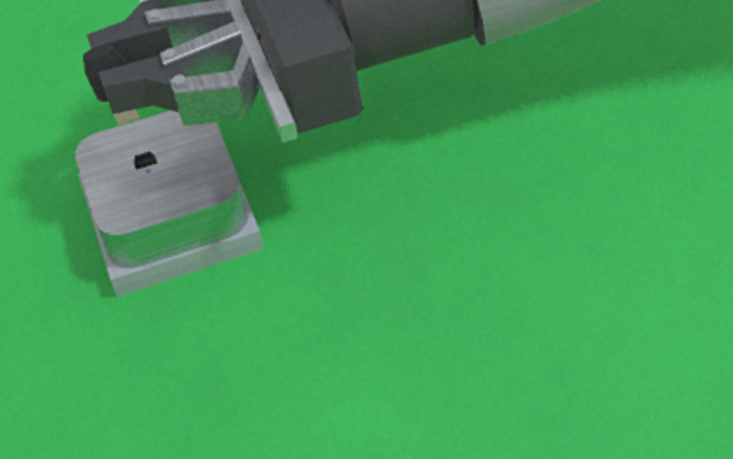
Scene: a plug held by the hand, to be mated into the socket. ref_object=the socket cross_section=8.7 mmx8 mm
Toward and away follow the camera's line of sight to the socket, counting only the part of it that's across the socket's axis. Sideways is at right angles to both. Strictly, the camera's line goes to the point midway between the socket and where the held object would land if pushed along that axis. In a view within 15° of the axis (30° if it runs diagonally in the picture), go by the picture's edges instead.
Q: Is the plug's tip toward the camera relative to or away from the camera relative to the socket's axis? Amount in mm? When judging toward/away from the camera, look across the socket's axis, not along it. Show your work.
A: Leading end at (128, 117), socket at (144, 160)
Gap along the axis ≈ 28.0 mm
Pushed straight in, it lands at (144, 167)
Its miss has a component of 7.0 px toward the camera
Scale that way ≈ 1.78 px/mm
Offset = 7.0 / 1.78 = 3.9 mm
So: toward, 3.9 mm
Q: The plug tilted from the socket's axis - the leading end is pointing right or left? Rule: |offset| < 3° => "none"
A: right
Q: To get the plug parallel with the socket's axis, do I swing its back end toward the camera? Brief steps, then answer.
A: If it were straight, the plug would be seen about 47° from end-on
It's seen about 63° from end-on
Its back end leans 63 - 47 = 16° away from the camera, so its leading end points toward the camera
So: yes
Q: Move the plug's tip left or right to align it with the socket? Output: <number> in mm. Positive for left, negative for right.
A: -1.0
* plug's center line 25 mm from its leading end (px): (102, 63)
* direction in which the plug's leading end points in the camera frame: [0.20, 0.80, 0.57]
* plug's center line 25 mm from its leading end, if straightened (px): (112, 70)
